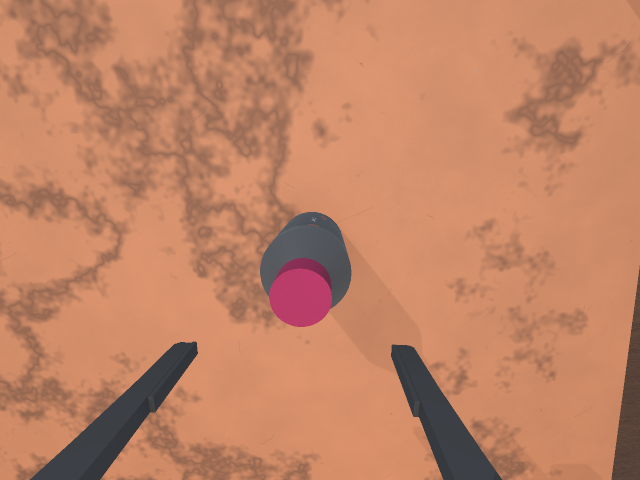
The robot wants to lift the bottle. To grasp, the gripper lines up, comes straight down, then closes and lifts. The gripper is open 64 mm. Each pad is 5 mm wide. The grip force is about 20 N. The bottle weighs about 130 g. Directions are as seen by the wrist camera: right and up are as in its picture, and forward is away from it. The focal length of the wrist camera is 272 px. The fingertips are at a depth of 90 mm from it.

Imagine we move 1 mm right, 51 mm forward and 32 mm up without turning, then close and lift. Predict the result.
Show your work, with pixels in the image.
Open fingertips: (244, 247) and (367, 248)
Their height above the table: 84 mm
Way in: clear.
The fingers overlap it by 5 mm from their tips.
They meet a corner or a slope.
That's too steep for friction to hold.
Answer: It slips out as the fingers close.

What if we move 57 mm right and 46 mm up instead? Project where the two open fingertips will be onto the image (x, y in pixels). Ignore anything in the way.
(369, 207) and (565, 208)

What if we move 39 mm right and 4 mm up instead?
(315, 334) and (510, 336)

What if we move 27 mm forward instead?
(226, 322) and (374, 324)

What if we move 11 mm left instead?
(165, 347) and (358, 350)
